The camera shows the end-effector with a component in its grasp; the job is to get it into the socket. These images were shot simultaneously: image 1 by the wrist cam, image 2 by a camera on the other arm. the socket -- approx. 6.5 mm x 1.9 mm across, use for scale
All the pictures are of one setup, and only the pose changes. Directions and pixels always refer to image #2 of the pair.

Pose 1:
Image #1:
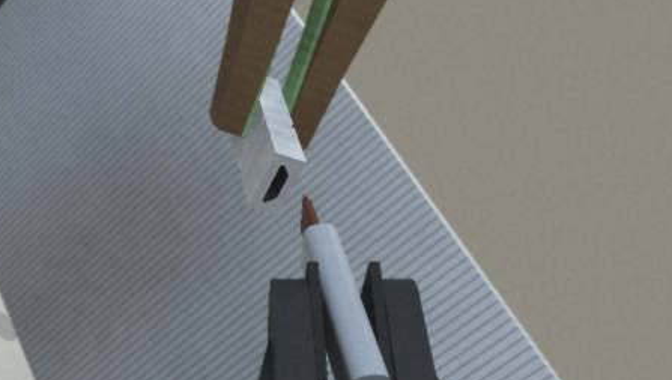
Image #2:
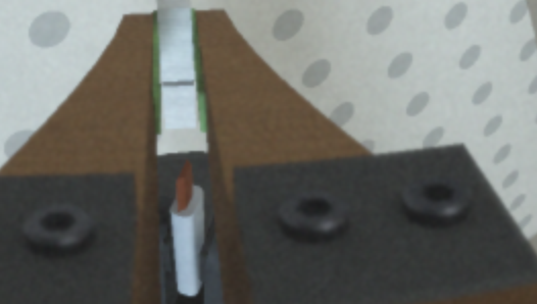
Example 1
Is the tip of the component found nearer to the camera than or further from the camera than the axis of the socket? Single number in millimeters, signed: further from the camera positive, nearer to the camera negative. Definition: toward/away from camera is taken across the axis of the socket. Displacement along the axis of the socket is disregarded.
-3.8

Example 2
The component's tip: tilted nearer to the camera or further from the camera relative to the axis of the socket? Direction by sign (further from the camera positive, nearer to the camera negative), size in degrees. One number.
0

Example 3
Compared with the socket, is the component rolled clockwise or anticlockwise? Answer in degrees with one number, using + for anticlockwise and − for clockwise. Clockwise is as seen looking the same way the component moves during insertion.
23

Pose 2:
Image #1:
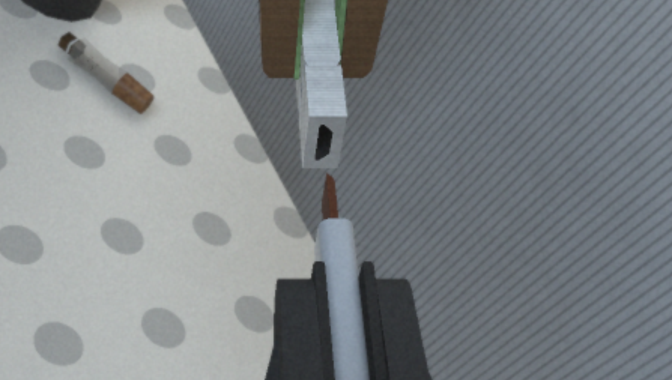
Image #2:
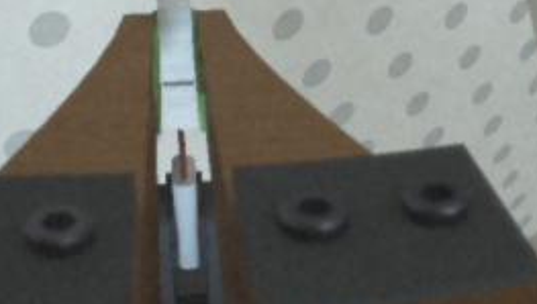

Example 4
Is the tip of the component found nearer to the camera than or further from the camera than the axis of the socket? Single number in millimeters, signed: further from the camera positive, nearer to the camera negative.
0.0

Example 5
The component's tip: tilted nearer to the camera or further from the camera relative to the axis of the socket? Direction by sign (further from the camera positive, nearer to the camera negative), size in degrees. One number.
0

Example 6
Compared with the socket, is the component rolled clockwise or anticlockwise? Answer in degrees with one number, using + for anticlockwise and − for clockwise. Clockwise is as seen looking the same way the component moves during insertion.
0

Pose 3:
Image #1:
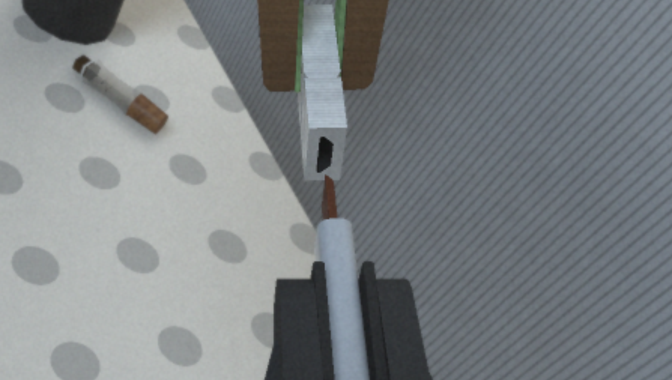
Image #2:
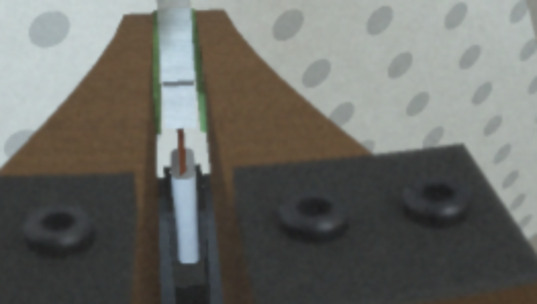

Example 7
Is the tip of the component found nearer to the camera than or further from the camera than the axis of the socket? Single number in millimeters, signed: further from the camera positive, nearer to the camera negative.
0.1

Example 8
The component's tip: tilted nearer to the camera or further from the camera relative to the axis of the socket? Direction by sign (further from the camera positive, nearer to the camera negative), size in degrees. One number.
0

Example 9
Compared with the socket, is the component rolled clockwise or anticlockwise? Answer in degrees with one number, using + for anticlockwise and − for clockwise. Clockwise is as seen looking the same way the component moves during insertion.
0

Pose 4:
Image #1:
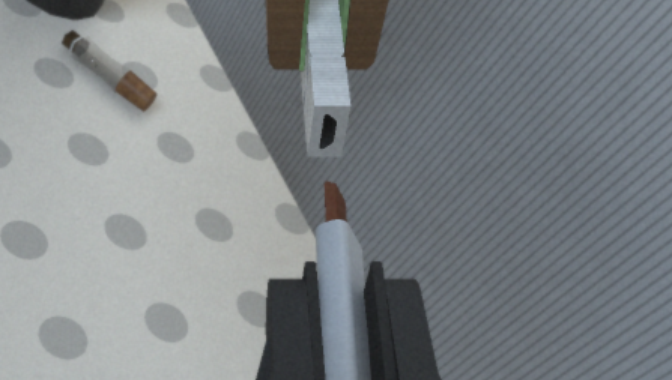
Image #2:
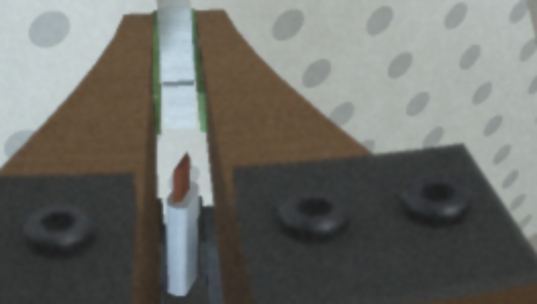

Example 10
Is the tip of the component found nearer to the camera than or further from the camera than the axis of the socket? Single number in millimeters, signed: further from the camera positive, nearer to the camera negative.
-1.2

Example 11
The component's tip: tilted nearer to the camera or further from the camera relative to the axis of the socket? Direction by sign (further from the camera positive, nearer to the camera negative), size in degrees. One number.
4

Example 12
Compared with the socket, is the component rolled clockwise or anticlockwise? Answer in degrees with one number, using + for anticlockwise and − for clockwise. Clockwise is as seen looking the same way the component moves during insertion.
28

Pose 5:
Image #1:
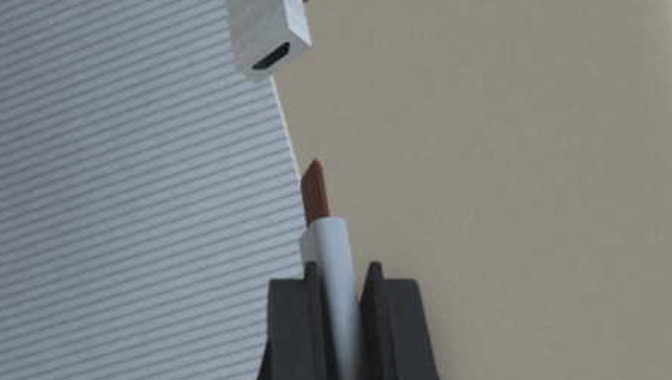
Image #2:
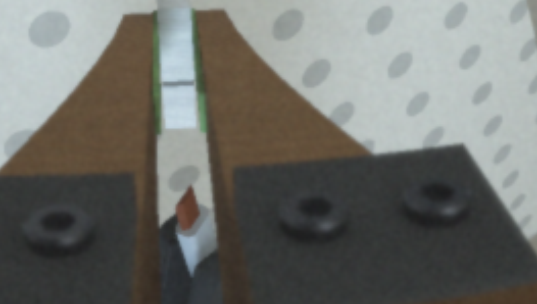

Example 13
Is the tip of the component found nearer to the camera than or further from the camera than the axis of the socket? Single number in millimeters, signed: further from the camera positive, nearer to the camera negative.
-2.7

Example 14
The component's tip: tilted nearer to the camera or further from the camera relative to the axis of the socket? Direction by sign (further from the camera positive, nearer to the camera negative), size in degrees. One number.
-6

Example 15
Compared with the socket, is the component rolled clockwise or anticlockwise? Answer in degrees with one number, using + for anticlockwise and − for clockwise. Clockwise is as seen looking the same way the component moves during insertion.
34
